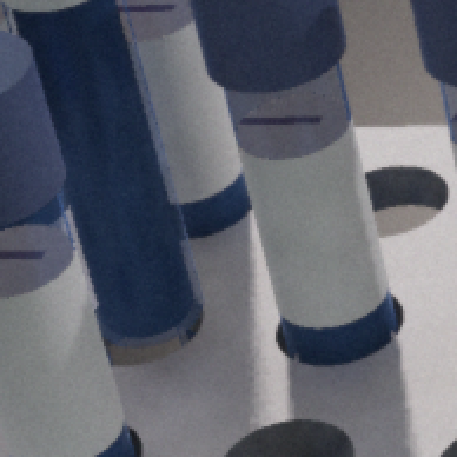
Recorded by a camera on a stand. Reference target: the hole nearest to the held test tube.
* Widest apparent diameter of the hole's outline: 130 px
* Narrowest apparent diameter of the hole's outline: 73 px
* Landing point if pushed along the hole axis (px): (153, 324)
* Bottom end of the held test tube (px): (150, 317)
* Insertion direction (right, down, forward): [0.14, 0.83, 0.55]
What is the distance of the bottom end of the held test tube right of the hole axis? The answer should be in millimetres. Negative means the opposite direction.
1.5
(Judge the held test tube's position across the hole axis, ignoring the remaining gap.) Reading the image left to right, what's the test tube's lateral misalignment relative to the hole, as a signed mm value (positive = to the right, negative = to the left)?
+1.5 mm
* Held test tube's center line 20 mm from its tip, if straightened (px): (112, 177)
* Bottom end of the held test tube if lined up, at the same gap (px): (138, 318)
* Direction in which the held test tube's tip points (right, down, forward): [0.14, 0.83, 0.55]
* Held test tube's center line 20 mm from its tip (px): (112, 177)
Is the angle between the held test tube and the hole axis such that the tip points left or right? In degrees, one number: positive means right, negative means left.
0
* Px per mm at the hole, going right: 8.7
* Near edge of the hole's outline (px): (150, 362)
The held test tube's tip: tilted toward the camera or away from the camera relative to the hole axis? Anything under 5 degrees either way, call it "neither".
neither
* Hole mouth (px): (140, 326)
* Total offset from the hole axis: 1.5 mm
